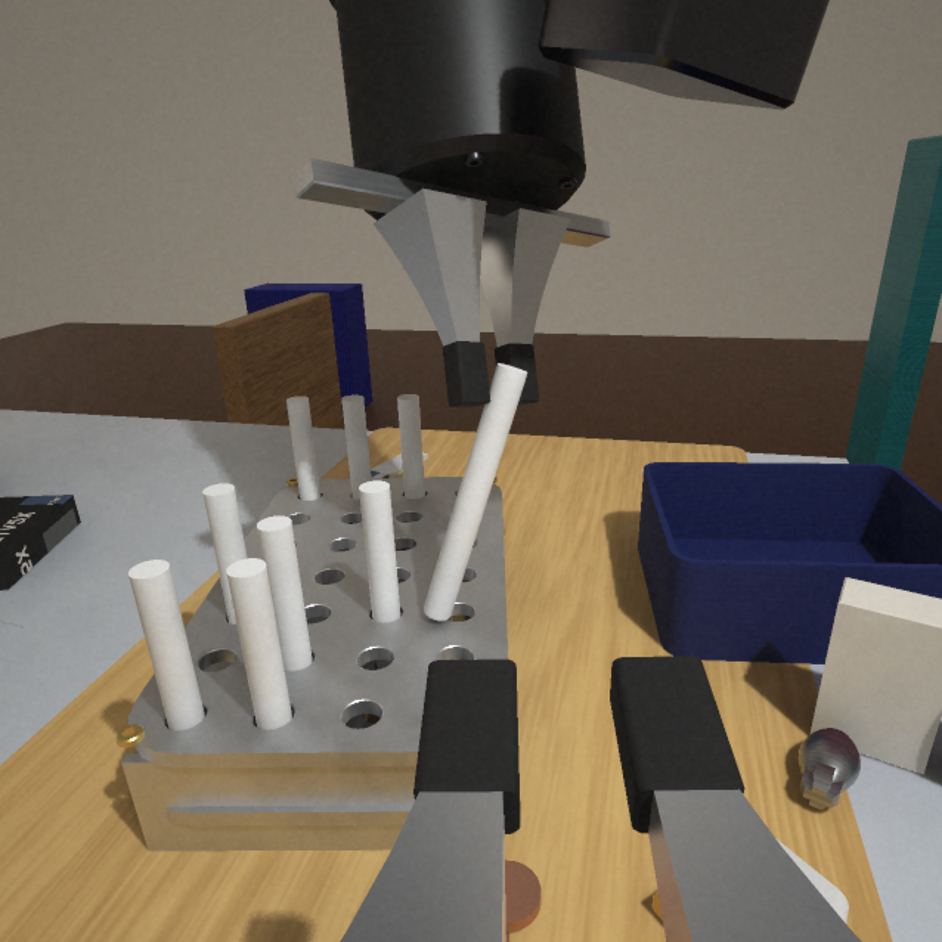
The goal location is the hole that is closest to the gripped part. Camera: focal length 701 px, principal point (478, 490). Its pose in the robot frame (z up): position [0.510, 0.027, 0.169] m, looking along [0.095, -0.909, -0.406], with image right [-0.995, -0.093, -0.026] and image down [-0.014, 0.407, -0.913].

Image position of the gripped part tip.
(436, 614)
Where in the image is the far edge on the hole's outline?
(457, 602)
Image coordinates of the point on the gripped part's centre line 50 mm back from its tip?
(481, 469)
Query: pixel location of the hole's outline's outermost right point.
(474, 610)
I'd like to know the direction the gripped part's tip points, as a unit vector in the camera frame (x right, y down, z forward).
[-0.28, 0.92, 0.28]
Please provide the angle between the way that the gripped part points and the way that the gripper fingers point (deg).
28°
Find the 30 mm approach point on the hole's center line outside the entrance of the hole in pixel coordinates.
(454, 529)
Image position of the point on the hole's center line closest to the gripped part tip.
(458, 607)
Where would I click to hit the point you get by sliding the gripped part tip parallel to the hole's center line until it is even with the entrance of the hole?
(436, 618)
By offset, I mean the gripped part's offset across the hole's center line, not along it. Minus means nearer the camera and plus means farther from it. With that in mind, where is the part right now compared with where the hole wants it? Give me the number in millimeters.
-2.9 mm
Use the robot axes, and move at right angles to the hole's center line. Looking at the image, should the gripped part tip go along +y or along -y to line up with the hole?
-y
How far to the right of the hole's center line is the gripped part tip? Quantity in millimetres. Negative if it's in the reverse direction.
-7.1
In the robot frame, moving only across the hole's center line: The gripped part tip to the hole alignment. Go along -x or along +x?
-x
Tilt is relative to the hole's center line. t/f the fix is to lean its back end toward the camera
true
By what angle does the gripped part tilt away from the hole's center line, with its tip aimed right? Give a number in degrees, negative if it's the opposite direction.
-19
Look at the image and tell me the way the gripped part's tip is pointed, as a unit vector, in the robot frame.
[0.30, 0.15, -0.94]
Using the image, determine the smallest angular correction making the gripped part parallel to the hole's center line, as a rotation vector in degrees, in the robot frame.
[-9, 17, 0]
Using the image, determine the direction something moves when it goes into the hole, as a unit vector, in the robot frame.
[0.00, 0.00, -1.00]
